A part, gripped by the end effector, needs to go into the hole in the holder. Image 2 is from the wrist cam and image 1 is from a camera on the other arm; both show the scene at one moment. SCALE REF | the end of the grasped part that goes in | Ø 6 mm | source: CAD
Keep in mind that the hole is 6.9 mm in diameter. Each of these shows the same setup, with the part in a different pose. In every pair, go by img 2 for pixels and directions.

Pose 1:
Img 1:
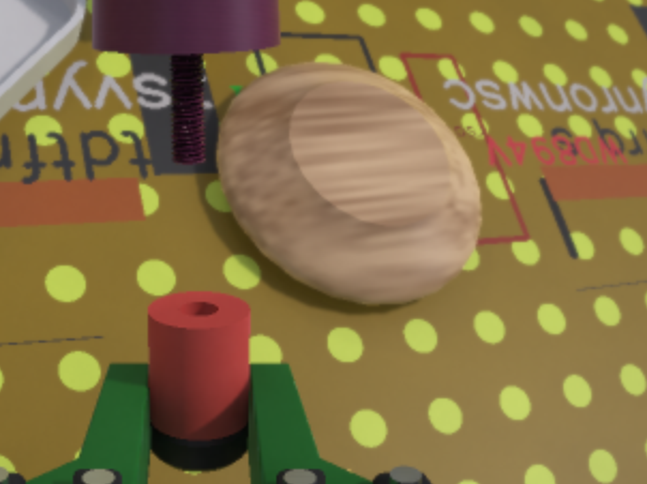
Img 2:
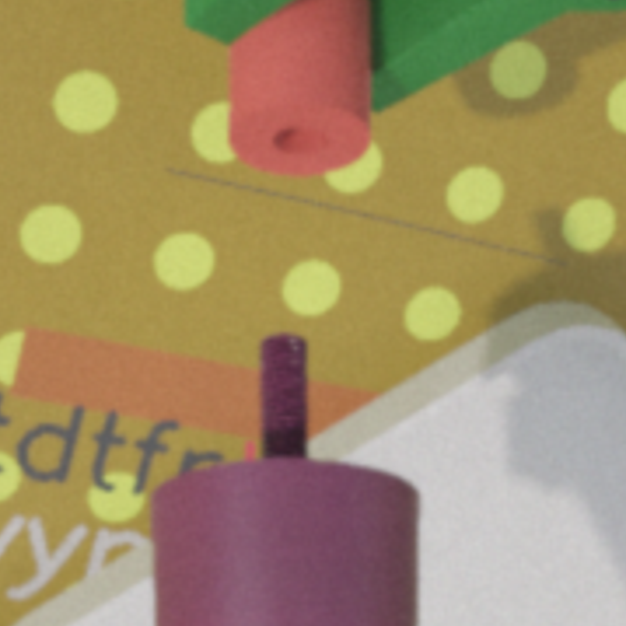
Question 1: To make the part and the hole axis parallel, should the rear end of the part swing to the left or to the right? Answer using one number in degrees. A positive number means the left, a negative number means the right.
1
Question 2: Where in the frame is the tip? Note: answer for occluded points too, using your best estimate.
(283, 341)
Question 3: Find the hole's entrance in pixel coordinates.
(299, 141)

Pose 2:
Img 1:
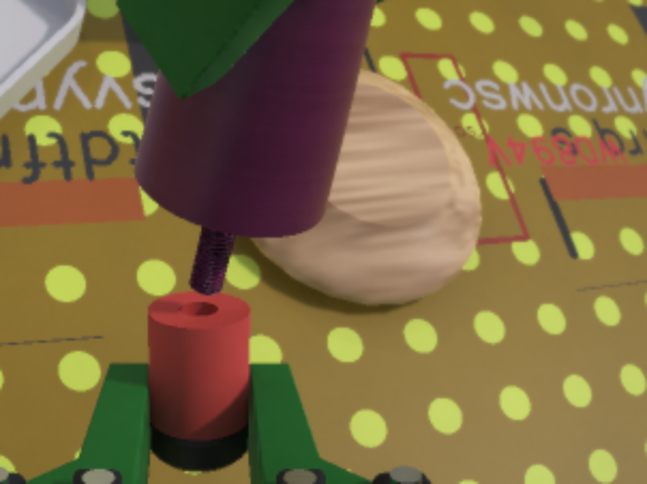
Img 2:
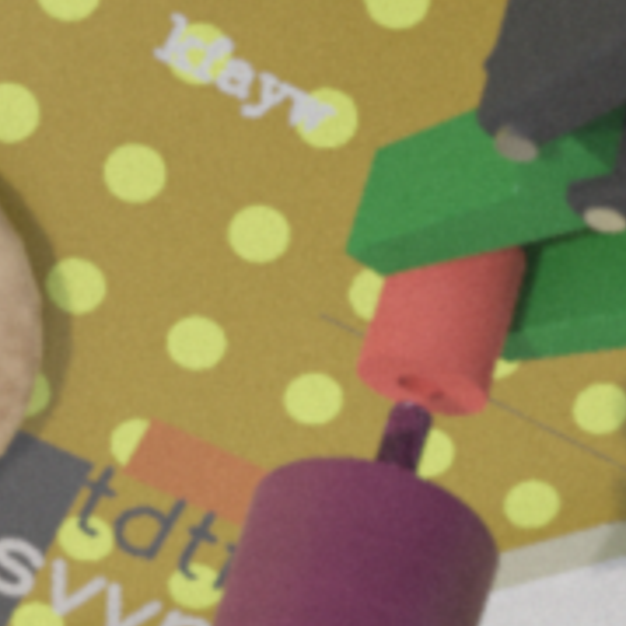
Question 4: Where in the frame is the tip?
(412, 414)
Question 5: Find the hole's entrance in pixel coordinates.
(421, 386)

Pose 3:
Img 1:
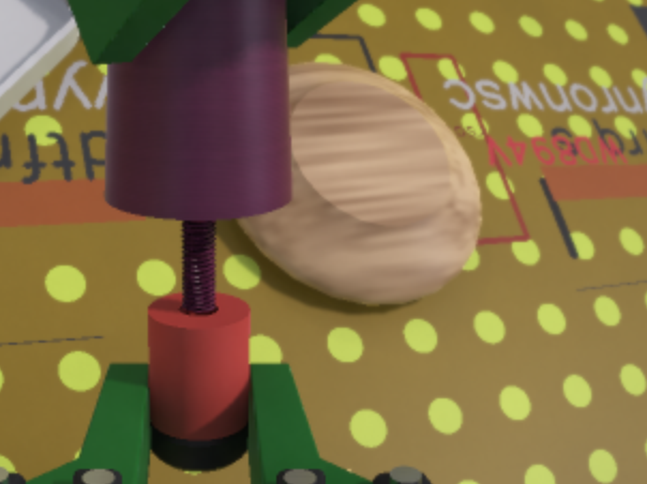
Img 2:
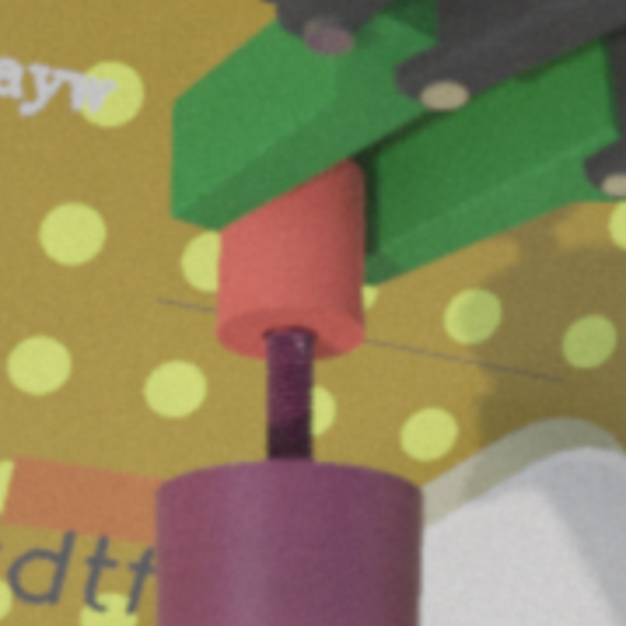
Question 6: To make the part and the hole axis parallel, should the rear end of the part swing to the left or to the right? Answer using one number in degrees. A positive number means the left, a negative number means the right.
0
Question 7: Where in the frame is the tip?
(290, 338)
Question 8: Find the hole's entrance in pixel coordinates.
(290, 336)

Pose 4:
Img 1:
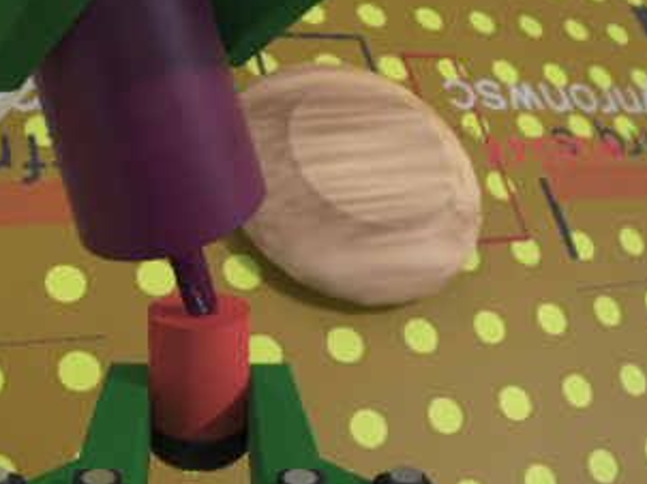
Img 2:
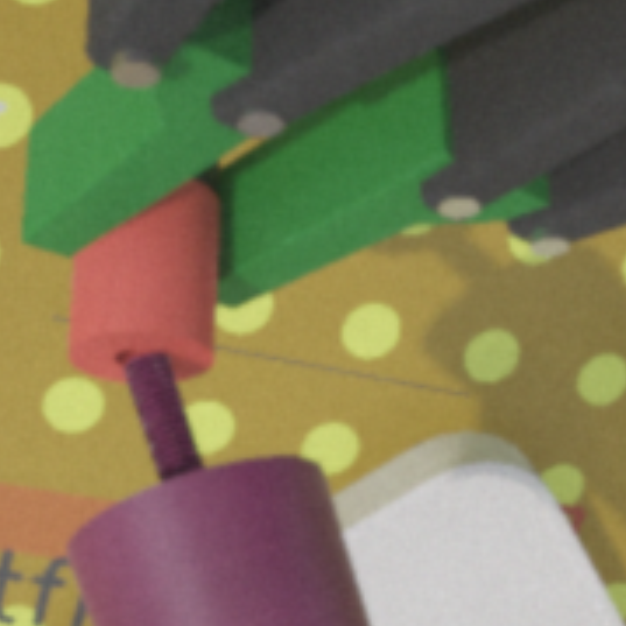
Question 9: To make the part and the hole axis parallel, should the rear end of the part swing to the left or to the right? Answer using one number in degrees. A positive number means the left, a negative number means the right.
19
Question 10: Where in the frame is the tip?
(145, 362)
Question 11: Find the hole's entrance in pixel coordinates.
(141, 359)
